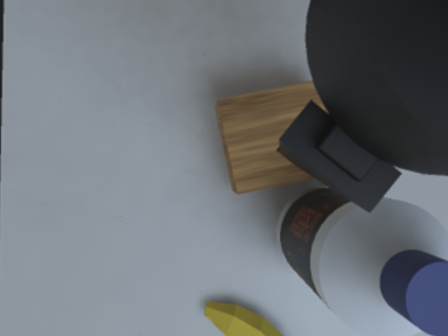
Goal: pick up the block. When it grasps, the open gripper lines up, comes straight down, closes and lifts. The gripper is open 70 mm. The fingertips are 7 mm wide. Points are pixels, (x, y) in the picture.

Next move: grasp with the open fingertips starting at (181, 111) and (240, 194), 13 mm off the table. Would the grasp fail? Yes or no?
Yes
